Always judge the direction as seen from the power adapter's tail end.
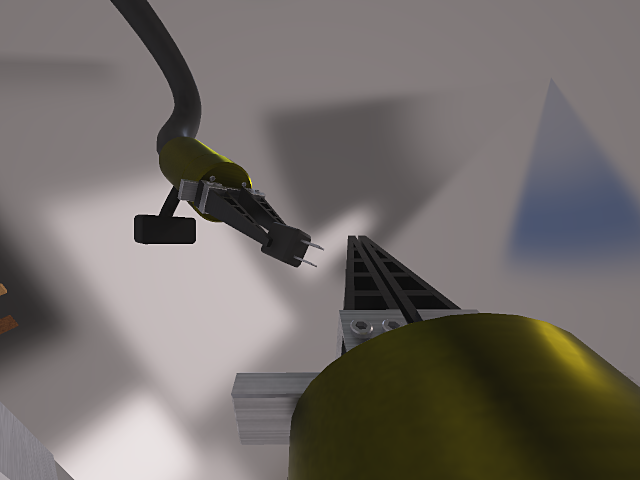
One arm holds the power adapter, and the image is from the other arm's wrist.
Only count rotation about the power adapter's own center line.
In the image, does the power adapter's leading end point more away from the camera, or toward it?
Toward
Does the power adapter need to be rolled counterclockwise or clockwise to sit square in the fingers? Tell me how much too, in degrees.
Clockwise, 20 degrees
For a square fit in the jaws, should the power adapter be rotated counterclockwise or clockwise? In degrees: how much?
Clockwise, 20 degrees
